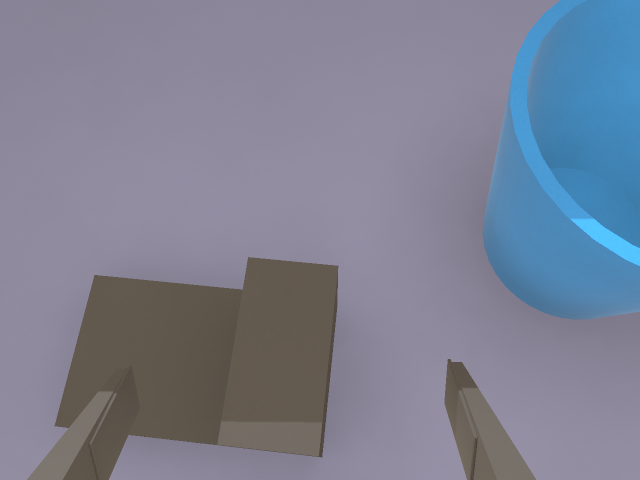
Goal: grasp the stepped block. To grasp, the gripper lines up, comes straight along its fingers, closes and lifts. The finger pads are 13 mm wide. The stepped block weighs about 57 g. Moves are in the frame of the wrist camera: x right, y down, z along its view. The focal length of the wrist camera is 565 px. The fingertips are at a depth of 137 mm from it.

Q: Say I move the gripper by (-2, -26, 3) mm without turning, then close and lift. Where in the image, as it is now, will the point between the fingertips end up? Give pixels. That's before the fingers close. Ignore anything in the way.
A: (283, 276)

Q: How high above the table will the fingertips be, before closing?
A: 41 mm

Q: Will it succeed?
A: Yes
